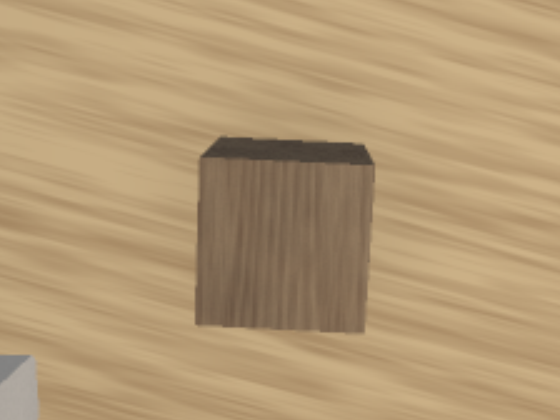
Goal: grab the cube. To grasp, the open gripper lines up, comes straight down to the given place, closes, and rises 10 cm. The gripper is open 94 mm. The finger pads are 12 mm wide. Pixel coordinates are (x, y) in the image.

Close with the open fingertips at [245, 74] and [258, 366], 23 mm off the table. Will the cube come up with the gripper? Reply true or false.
true
